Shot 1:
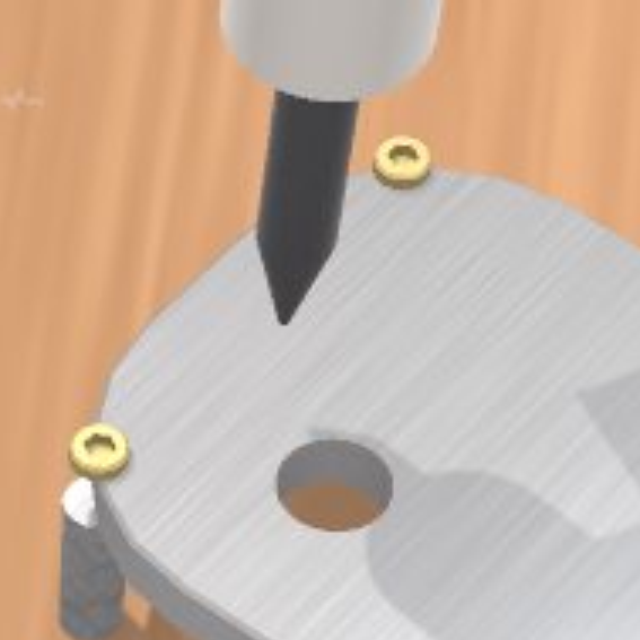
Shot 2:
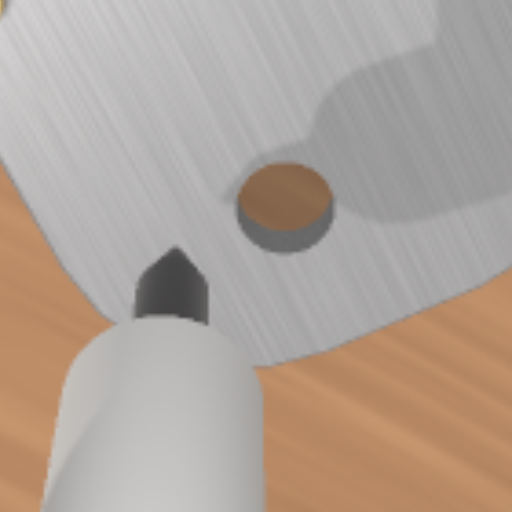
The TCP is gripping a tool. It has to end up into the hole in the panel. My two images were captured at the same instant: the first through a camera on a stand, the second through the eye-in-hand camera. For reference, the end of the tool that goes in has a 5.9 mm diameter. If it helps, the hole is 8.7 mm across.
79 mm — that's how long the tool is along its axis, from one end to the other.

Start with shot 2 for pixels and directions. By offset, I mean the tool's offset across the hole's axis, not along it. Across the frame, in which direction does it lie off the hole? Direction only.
left
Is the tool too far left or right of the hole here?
left
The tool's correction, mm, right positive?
9.2 mm
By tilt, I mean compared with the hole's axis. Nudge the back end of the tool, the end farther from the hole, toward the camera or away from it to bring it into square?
Away from it
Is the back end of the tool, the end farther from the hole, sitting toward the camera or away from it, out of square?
Toward the camera
